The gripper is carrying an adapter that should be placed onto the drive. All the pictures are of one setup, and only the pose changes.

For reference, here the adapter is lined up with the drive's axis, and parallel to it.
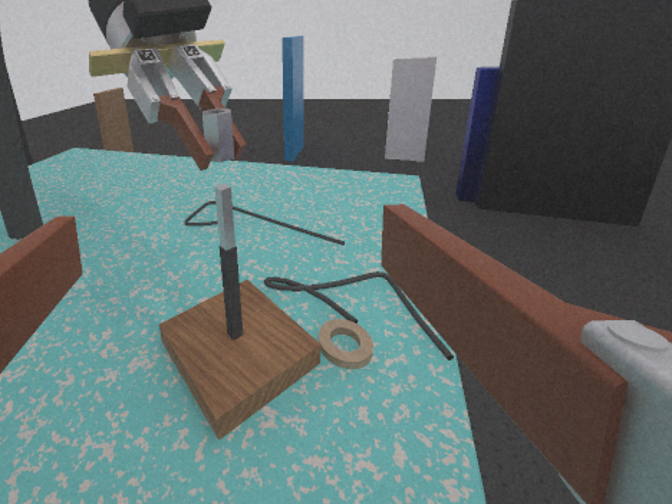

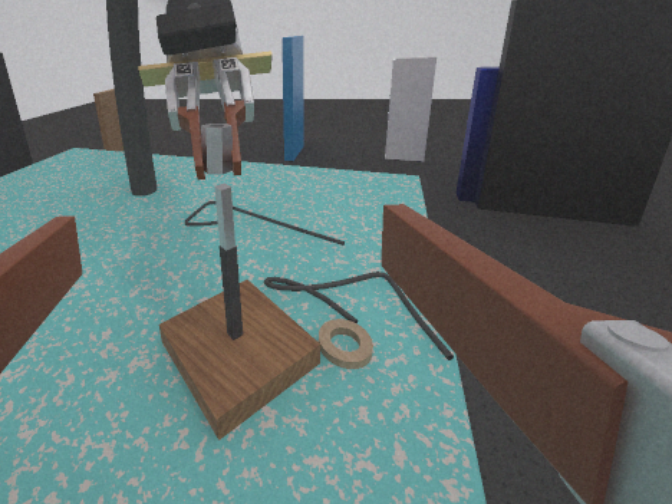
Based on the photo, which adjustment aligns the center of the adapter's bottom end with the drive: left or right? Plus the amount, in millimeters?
3 mm right
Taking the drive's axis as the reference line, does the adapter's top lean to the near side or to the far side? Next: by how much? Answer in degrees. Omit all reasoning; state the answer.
4° to the far side
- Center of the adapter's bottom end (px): x=217, y=170
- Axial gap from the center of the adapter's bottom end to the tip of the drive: 12 mm

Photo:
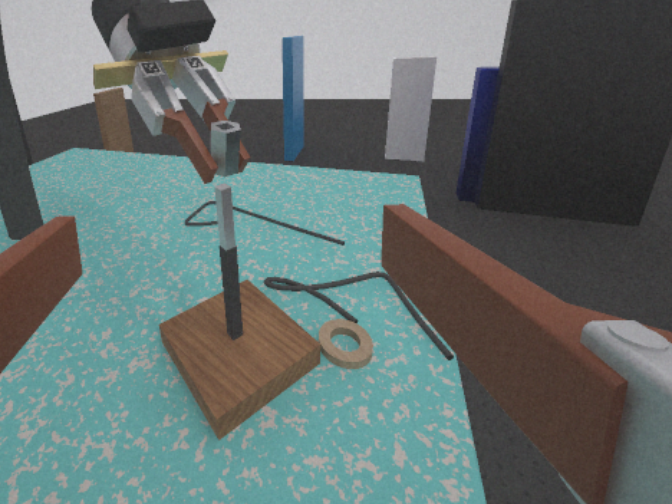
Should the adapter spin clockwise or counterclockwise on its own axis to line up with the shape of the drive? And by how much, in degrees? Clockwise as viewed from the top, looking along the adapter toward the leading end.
0°
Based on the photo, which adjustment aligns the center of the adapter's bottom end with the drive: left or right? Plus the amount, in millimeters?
2 mm left
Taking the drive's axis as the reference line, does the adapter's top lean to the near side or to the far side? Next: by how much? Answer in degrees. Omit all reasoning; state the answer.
9° to the near side
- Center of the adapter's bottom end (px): x=223, y=169
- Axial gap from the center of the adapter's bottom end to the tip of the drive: 15 mm

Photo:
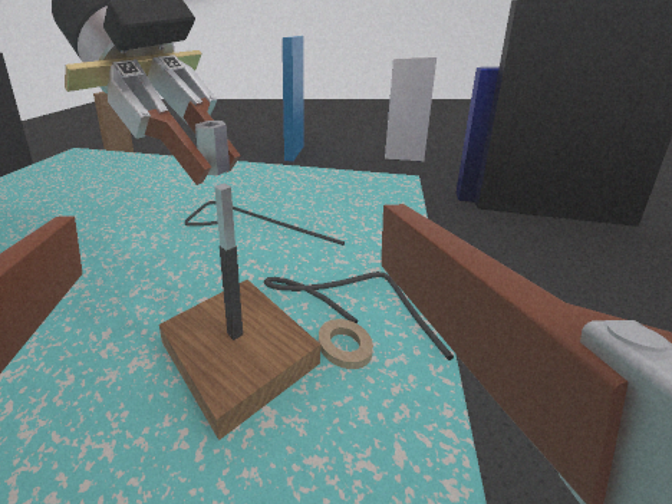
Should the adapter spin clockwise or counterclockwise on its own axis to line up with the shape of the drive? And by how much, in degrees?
10° clockwise
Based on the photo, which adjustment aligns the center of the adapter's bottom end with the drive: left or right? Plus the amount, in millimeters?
5 mm right
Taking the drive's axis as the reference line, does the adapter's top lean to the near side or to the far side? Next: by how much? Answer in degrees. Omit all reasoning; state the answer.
0°
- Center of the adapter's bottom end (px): x=214, y=170
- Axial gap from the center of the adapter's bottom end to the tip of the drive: 16 mm

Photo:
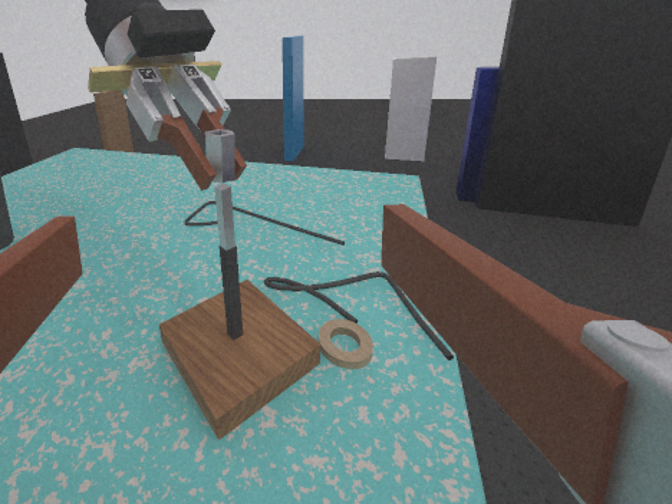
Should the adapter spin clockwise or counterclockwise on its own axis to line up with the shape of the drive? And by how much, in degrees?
5° clockwise
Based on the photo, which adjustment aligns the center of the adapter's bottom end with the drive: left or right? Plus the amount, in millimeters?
1 mm right
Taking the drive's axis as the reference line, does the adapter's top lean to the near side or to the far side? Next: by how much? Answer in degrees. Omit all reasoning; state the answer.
2° to the far side
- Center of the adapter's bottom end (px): x=220, y=177
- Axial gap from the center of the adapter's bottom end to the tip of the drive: 8 mm

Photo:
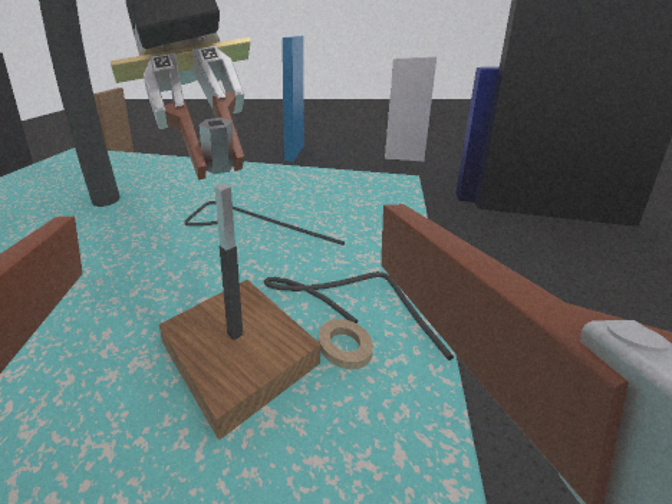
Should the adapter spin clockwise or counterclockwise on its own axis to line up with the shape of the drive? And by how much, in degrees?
22° counterclockwise
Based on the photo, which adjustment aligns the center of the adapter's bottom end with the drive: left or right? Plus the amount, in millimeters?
2 mm right
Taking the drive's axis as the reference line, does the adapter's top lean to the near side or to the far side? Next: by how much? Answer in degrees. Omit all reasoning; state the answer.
7° to the near side
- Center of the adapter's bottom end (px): x=218, y=167
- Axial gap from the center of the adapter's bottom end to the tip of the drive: 17 mm
